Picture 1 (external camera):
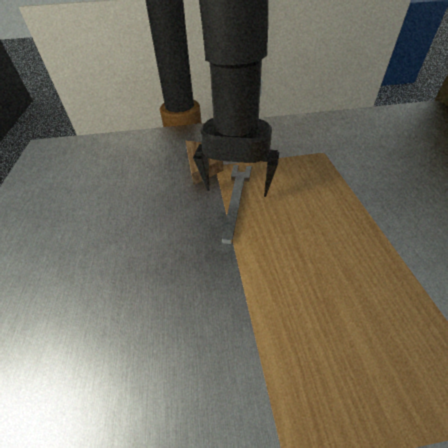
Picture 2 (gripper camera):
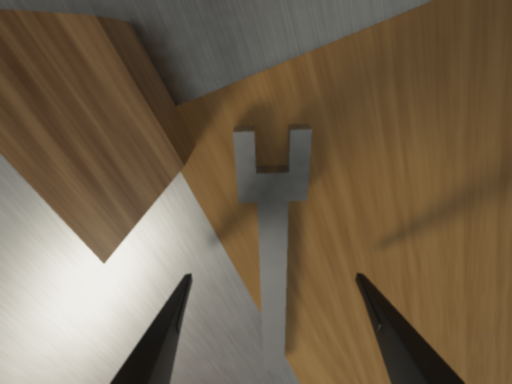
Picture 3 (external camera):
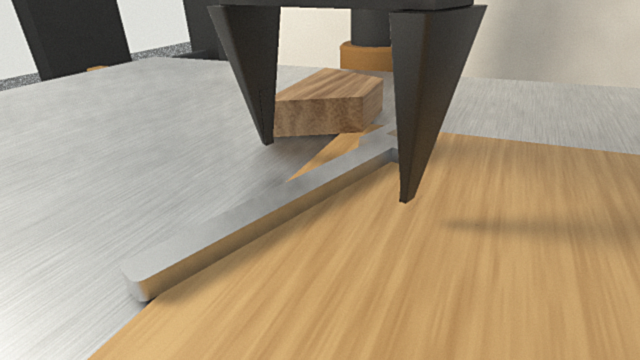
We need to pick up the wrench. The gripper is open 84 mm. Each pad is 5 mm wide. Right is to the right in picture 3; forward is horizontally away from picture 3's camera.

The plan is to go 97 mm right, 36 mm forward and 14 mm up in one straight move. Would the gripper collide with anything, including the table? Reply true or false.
false
